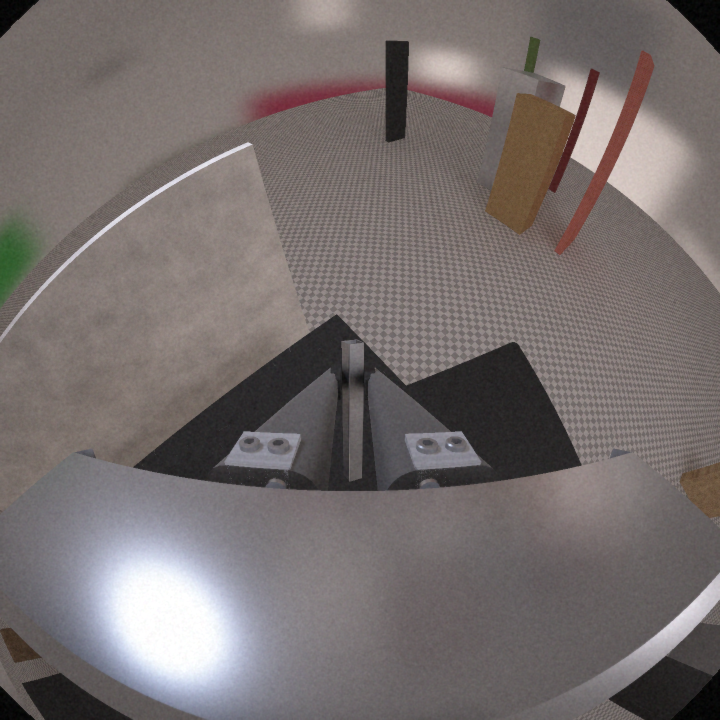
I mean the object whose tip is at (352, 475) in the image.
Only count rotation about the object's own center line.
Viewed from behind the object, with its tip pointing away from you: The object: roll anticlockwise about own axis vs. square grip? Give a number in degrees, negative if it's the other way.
26.1
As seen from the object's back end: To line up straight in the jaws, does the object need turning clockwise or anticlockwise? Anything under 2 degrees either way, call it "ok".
clockwise
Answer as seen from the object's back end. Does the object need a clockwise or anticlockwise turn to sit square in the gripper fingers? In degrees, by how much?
clockwise, 26.1 degrees
